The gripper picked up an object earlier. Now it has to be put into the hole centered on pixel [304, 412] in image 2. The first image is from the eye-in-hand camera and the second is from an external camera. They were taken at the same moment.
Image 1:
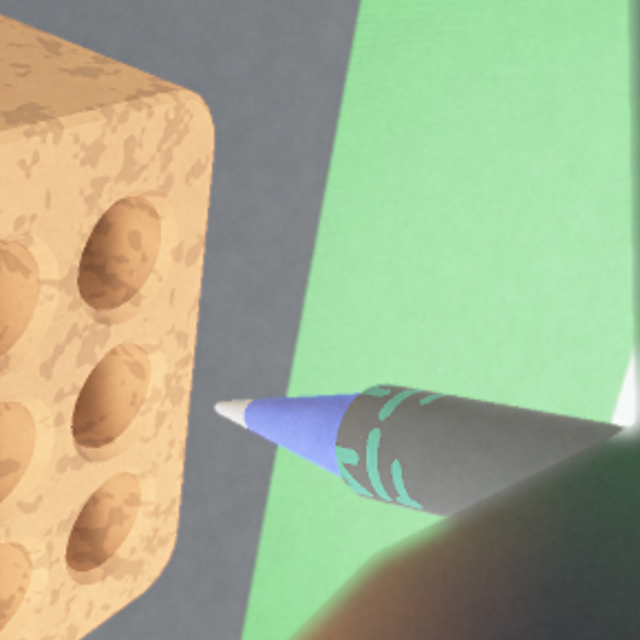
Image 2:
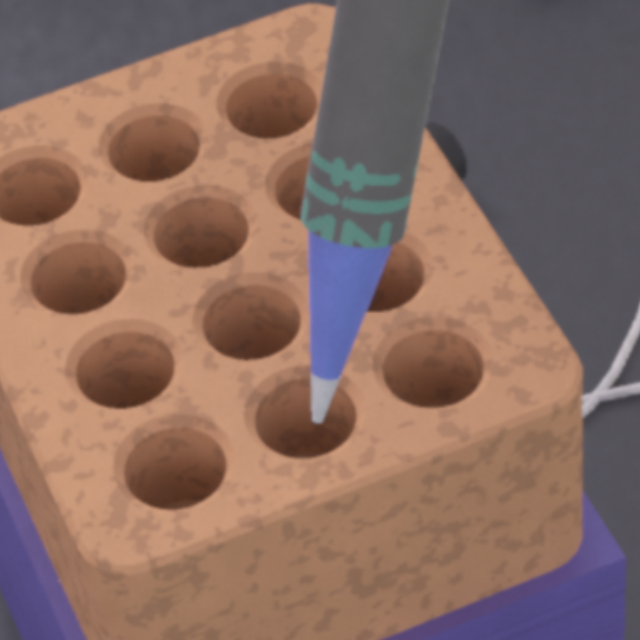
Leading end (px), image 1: [220, 407]
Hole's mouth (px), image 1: [120, 399]
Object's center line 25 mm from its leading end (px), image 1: [334, 431]
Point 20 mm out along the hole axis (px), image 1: [240, 452]
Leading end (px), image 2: [317, 420]
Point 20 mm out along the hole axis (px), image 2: [294, 332]
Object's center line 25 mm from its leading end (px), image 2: [342, 278]
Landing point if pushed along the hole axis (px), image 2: [321, 457]
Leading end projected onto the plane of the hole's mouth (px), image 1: [165, 383]

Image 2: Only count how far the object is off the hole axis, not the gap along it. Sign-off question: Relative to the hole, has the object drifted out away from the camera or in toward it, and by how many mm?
In toward the camera, 9.6 mm

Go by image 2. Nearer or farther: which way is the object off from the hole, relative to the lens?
Nearer

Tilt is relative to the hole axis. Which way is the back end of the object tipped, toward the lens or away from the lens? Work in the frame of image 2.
Away from the lens
